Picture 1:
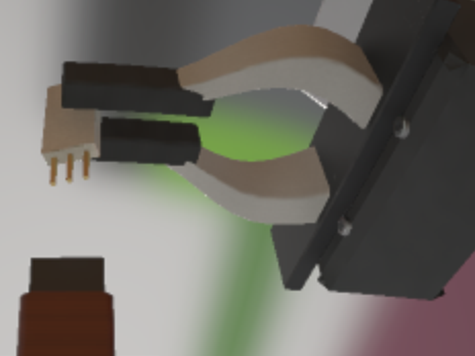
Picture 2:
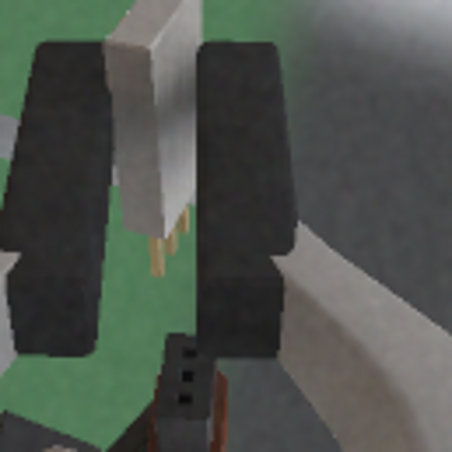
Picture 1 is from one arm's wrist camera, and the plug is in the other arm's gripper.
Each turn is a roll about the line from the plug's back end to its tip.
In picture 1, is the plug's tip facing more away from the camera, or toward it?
Toward

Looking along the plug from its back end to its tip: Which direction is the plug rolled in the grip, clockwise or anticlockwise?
Clockwise

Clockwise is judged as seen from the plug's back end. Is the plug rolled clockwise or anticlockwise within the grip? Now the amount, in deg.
Clockwise, 21°

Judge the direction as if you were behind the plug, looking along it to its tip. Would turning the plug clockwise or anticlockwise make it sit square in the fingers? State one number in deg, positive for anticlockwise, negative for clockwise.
+21
